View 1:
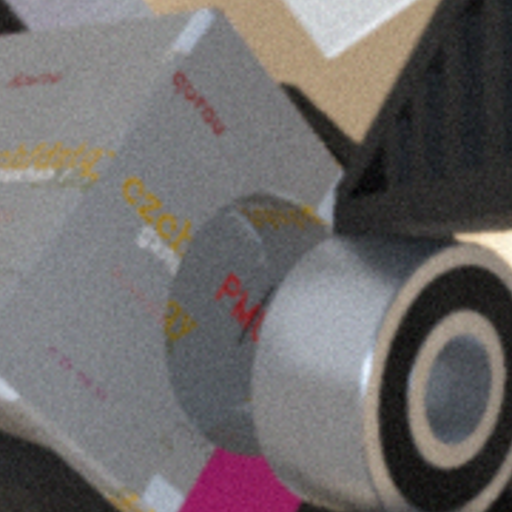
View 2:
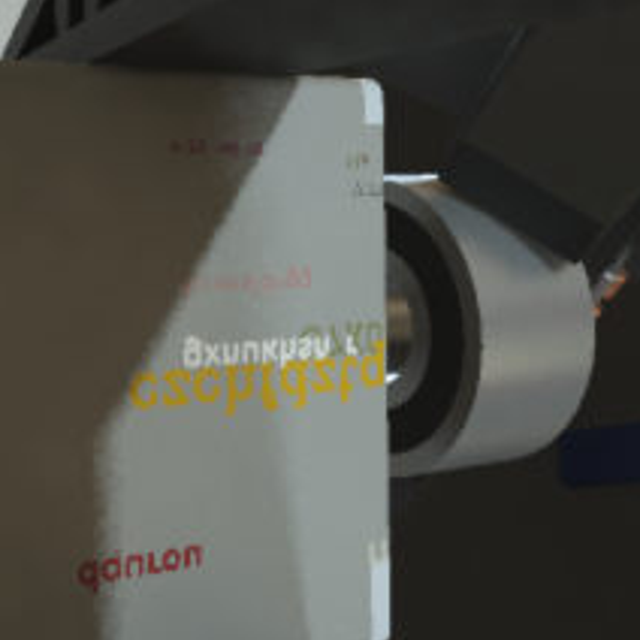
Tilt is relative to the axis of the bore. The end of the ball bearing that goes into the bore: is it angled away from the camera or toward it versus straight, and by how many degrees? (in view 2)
Away from the camera, 2.7°
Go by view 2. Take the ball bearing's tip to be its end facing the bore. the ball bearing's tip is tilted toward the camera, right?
no
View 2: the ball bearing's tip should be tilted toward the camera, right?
yes
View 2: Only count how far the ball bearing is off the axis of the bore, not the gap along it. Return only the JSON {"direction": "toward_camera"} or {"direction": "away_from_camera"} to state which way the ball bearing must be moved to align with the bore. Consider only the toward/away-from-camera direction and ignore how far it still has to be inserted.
{"direction": "away_from_camera"}
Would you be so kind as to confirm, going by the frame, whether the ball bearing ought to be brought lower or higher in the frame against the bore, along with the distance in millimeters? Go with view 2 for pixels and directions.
Lower, 2.9 mm
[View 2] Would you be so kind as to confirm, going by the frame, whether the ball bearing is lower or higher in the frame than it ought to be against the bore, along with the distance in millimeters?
Higher, 2.9 mm
